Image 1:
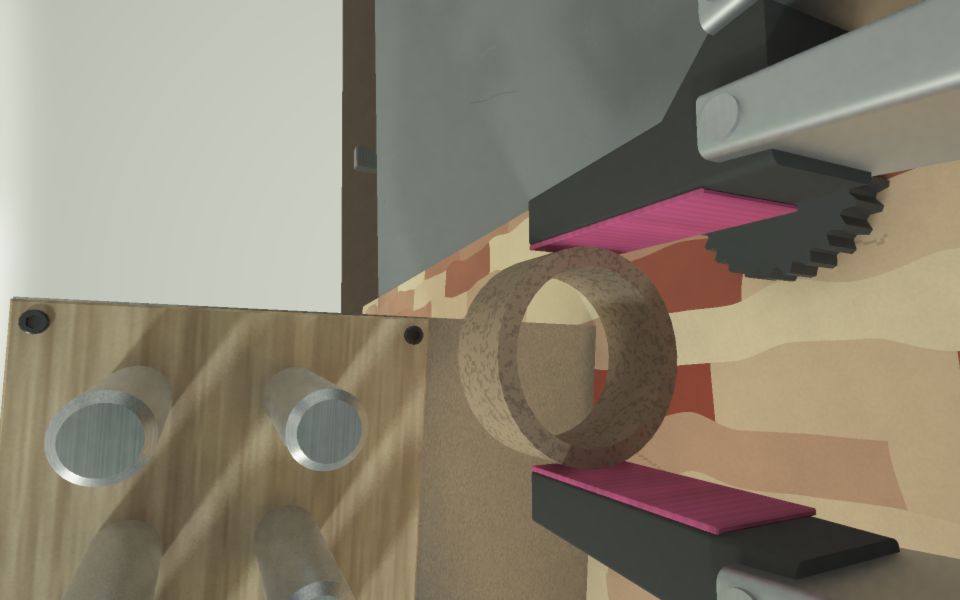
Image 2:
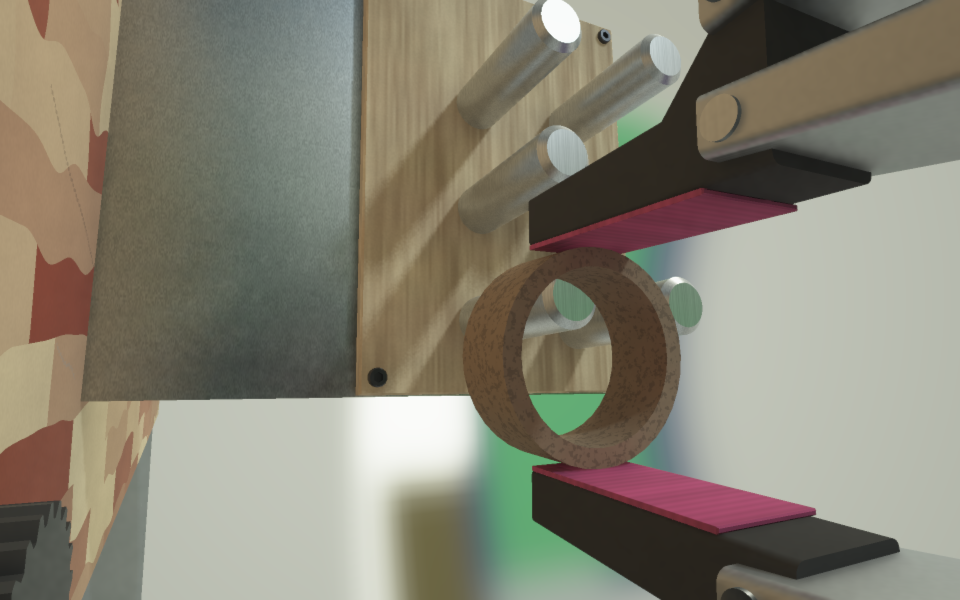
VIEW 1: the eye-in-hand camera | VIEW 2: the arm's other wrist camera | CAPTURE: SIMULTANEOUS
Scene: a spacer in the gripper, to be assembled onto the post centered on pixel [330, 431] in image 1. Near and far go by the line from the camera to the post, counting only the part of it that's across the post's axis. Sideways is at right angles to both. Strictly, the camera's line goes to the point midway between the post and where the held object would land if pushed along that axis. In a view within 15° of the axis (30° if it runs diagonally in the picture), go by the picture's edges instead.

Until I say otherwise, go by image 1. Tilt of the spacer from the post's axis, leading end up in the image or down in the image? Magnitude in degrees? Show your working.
Leading end at (545, 355)
10 mm back along its center line: (579, 355)
If it were straight, that would be at (579, 360)
The difference has a component of 4.1 px up in the image
At about 6.1 px/mm, that's 4.1 / 6.1 = 0.7 mm
Its tail end leans asin(0.7 / 10) = 4° that way, so its leading end points down in the image
Answer: Down, 4°

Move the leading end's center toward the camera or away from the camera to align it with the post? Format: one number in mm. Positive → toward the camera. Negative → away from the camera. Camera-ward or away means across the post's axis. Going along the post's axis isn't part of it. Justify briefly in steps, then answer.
Image 1: leading end at (545, 355), post at (330, 431)
Image 2: leading end at (549, 355), post at (574, 295)
Let g be the gap along the axis, d the offset away from image 1's camera, and s the offset downward in image 1
s ≈ -27.6 mm
In image 1 it looks 18.0 mm out along the axis: 0.28 g + 0.88 d + 0.39 s = 18.0
In image 2 it looks -7.1 mm out along the axis: 0.61 g - 0.64 d + 0.46 s = -7.1
Solving: g = 32.6 mm, d = 22.3 mm
Answer: 22.3

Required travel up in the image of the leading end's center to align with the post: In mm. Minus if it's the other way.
-27.6
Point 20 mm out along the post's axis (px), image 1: (353, 453)
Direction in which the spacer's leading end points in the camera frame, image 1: [-0.43, 0.09, 0.90]
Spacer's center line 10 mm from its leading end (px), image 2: (584, 355)
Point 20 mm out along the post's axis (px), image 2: (626, 281)
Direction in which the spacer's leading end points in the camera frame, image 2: [-0.43, 0.09, 0.90]
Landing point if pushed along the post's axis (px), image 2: (469, 365)
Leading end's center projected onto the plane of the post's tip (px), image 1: (468, 345)

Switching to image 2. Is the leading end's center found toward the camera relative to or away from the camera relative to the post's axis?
Toward

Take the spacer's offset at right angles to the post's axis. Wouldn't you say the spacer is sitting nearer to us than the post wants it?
Yes
